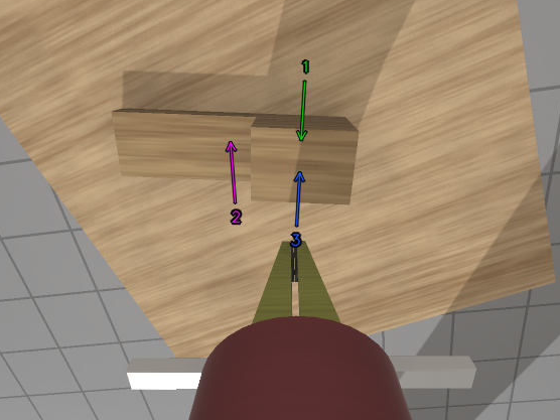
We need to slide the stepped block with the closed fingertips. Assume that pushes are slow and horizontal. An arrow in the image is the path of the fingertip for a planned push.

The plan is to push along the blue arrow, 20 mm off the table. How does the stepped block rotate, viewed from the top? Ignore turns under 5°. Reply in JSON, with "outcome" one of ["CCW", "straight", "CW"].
{"outcome": "CCW"}
